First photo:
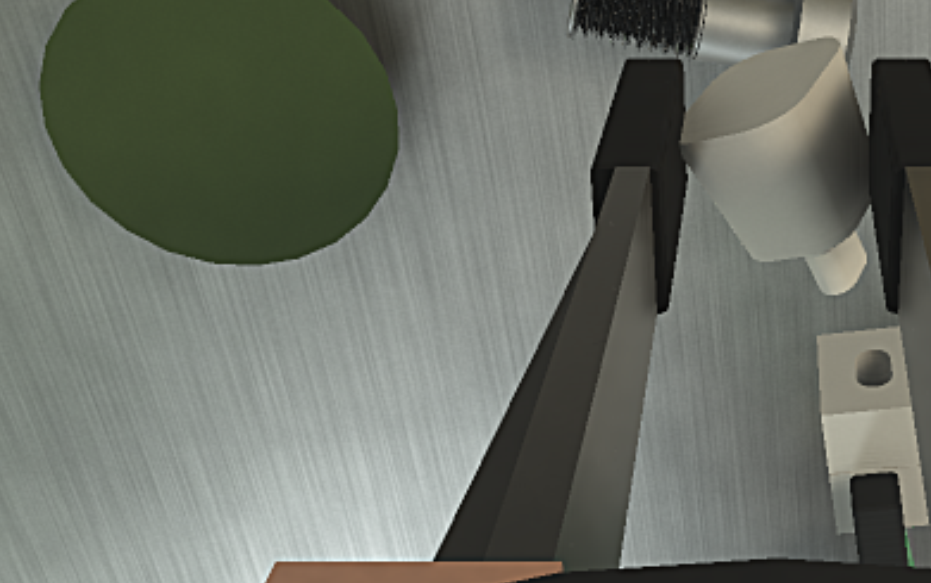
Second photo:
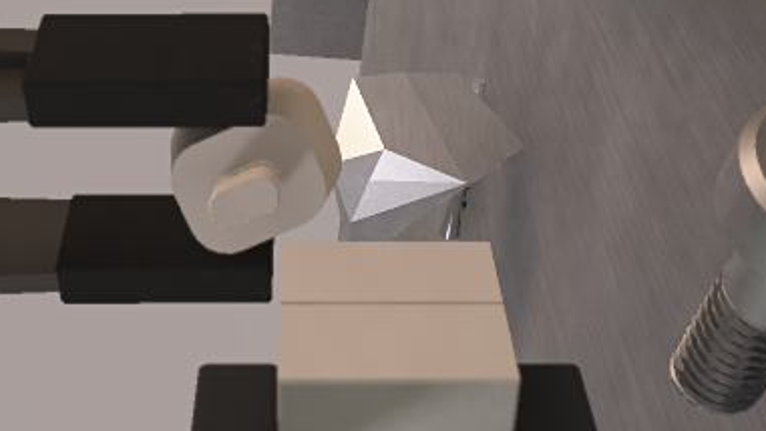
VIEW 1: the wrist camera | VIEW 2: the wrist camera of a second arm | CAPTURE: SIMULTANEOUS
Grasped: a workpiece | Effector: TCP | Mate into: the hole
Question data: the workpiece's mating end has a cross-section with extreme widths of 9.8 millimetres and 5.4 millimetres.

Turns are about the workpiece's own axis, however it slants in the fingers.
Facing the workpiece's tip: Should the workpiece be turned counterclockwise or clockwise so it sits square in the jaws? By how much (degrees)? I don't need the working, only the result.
clockwise, 24°

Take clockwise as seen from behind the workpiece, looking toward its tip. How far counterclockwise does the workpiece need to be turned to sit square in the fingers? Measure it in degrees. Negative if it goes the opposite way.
24
